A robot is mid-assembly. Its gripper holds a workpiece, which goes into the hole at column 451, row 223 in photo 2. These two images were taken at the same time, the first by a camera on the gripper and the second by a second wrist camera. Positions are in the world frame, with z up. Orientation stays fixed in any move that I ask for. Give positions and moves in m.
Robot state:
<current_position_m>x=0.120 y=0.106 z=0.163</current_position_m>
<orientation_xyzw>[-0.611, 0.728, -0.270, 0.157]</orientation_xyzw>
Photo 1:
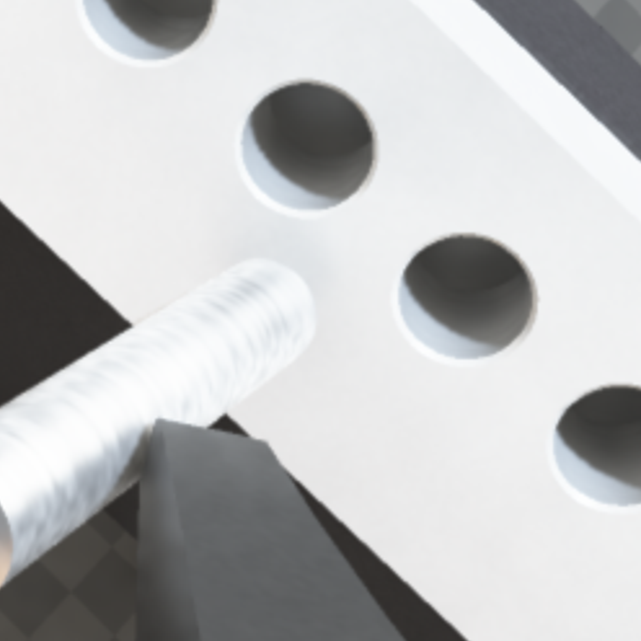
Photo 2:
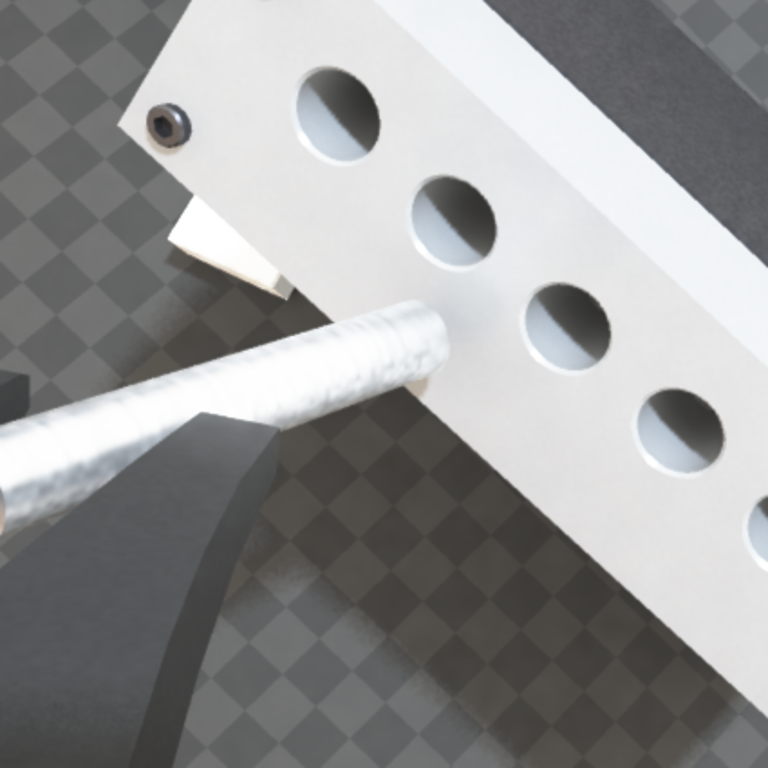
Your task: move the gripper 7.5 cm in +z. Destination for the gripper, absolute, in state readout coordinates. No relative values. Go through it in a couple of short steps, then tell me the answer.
Now at x=0.120 y=0.106 z=0.163
Move by x=0.000 y=0.000 z=0.075
x: 0.120 + 0.000 = 0.120
y: 0.106 + 0.000 = 0.106
z: 0.163 + 0.075 = 0.238
Answer: x=0.120 y=0.106 z=0.238
